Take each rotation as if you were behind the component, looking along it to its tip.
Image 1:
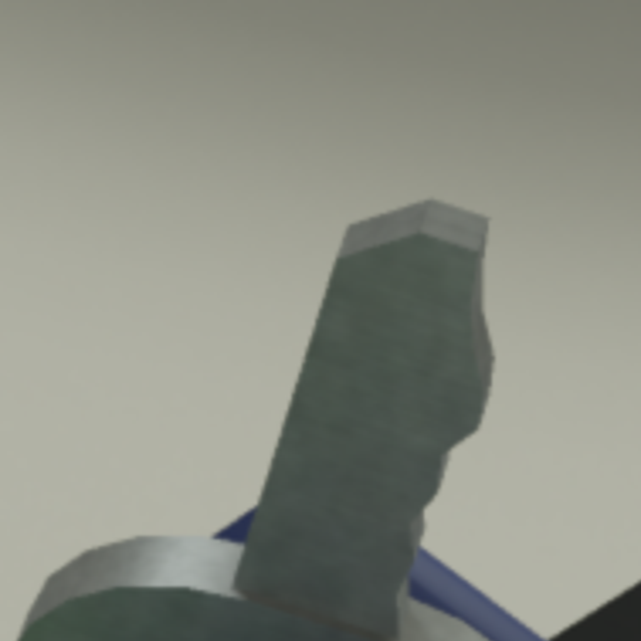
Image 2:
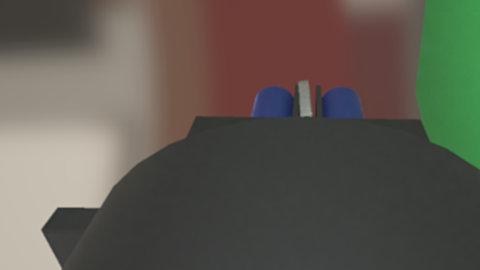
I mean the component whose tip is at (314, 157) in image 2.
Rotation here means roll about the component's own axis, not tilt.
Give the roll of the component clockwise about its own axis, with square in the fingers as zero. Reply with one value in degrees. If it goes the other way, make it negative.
-5
